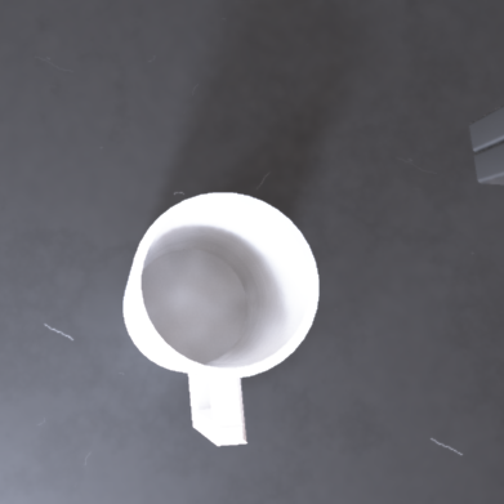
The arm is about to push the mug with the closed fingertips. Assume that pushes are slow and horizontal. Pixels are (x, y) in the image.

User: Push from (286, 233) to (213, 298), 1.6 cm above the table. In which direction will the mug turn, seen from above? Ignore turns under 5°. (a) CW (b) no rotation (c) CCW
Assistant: b
